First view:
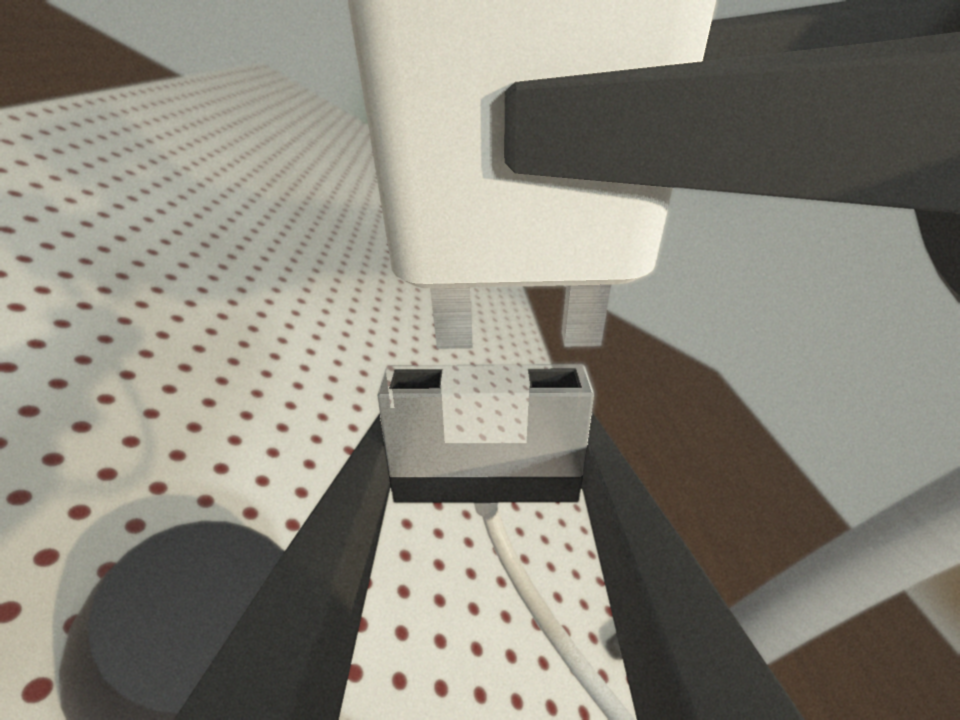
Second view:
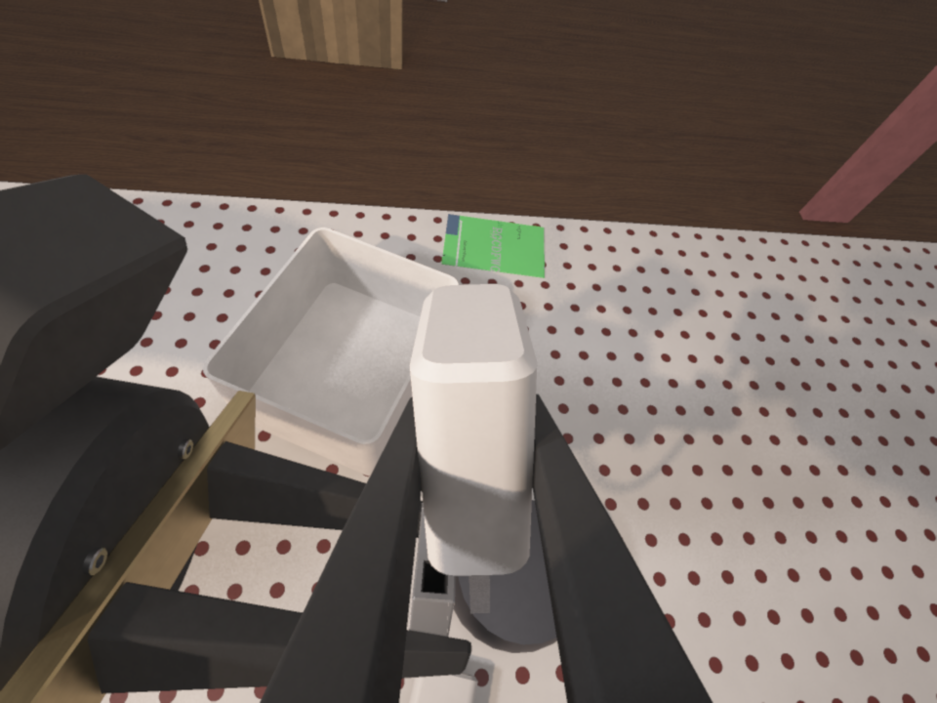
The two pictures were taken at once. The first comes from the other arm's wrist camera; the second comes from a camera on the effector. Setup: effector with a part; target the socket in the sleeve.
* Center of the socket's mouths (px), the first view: x=485, y=378
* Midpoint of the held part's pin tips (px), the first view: x=517, y=342
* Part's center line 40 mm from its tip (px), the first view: x=525, y=86
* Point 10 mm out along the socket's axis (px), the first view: x=484, y=322
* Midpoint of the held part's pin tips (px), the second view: x=478, y=556
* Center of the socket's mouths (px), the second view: x=437, y=536
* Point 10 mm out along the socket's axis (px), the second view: x=441, y=506
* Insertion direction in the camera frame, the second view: [-0.13, 0.88, 0.46]
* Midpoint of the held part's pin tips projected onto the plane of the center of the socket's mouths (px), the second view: x=478, y=560
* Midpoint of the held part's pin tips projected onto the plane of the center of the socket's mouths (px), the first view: x=517, y=347
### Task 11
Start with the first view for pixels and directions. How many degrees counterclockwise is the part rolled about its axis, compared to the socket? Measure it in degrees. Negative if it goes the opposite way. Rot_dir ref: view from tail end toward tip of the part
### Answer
0.0
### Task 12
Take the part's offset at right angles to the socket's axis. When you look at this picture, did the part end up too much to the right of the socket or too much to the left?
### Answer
right
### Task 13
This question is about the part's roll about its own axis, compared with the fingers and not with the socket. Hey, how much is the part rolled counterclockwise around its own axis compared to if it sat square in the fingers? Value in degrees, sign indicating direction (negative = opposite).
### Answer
0.0
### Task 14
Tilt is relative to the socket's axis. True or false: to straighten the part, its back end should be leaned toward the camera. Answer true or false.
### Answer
false
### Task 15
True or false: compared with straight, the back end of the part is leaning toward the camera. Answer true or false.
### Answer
true
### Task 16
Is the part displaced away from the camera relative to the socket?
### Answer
Yes
